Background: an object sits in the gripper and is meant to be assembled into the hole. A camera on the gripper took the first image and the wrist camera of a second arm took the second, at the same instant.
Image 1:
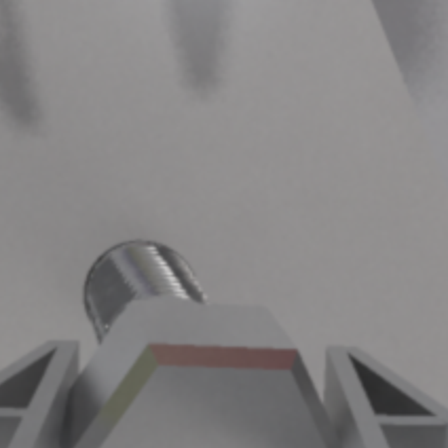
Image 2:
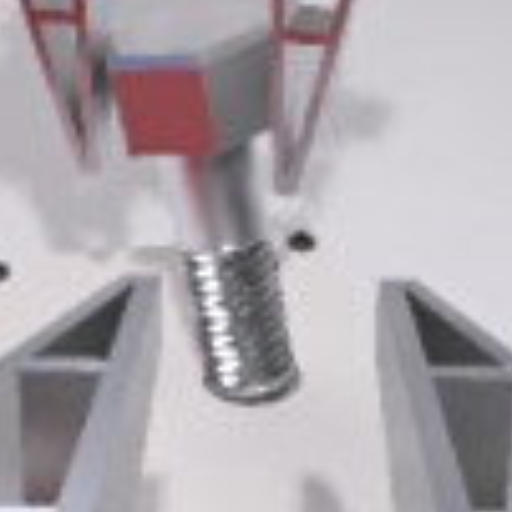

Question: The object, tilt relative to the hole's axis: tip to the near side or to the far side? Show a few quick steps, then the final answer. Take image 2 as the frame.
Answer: If it were straight, the object would be seen about 56° from end-on
It's seen about 59° from end-on
Its rear end leans 59 - 56 = 3° to the far side, so its tip points to the near side
Final answer: Near side
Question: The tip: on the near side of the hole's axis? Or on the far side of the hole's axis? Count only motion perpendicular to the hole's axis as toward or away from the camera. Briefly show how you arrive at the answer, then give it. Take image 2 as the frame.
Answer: Image 2: tip at [250, 373], hole at [251, 376]
Image 1: tip at [140, 293], hole at [141, 296]
Let g be the gap along the axis, d the offset away from image 2's camera, and s the offset to the right in image 2
s ≈ -0.2 mm
In image 2 it looks 0.6 mm out along the axis: 0.83 g + 0.56 d = 0.6
In image 1 it looks -0.5 mm out along the axis: 0.28 g + 0.87 d + 0.4 s = -0.5
Solving: g = 1.3 mm, d = -0.9 mm
Final answer: Near side
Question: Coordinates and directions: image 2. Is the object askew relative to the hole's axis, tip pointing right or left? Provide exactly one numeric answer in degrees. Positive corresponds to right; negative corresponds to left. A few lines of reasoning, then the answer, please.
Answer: Tip at [250, 373]
50 mm back along its center line: [197, 101]
If it were straight, that would be at [250, 102]
The difference has a component of 53.0 px left
At about 6.54 px/mm, that's 53.0 / 6.54 = 8.1 mm
Its rear end leans asin(8.1 / 50) = 9° that way, so its tip points right
Final answer: 9
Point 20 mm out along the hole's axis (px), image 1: [132, 339]
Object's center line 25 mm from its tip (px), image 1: [162, 349]
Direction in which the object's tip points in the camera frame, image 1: [-0.16, -0.29, 0.94]
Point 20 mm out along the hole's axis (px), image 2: [251, 275]
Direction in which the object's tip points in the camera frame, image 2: [0.16, 0.88, 0.44]
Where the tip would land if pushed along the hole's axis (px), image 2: [250, 379]
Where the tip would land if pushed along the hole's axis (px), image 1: [140, 290]
